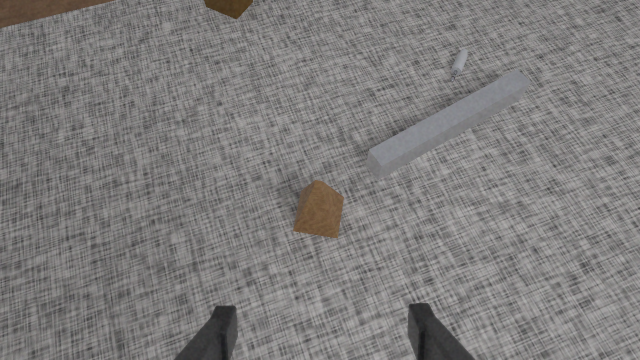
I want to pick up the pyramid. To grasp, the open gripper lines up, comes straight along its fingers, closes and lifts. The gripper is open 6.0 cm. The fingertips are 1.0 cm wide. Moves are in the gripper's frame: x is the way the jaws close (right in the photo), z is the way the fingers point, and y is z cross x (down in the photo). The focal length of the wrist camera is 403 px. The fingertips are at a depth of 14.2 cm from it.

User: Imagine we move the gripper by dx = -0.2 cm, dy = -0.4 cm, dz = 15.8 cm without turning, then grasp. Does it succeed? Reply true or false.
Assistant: true
